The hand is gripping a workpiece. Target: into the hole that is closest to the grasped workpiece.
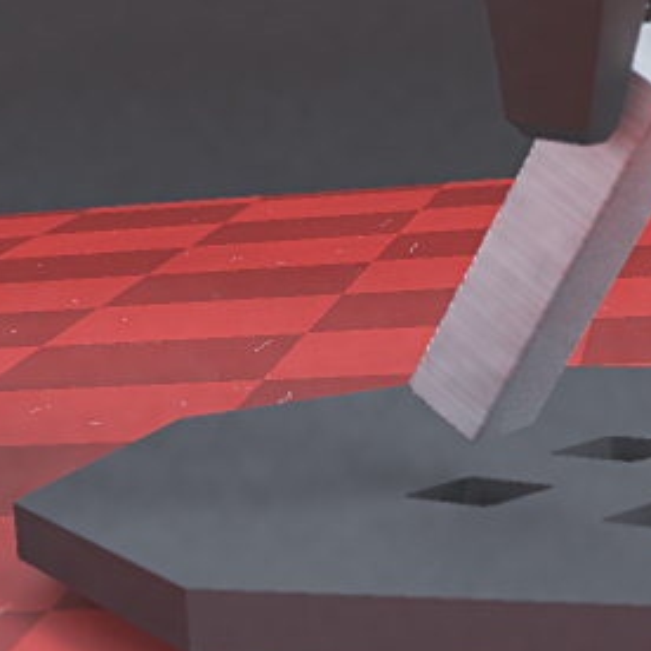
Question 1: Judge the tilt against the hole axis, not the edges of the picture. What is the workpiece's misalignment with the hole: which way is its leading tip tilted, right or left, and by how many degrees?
Left, 26.0 degrees
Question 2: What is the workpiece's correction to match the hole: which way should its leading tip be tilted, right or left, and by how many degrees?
Right, 26.0 degrees
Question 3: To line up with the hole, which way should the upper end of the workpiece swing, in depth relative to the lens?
Away from the lens
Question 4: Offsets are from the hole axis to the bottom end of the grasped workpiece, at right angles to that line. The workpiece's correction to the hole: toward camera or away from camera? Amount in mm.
Toward camera, 3 mm.
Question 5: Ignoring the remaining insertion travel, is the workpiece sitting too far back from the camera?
Yes.
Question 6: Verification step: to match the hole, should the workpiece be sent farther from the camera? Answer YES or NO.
NO
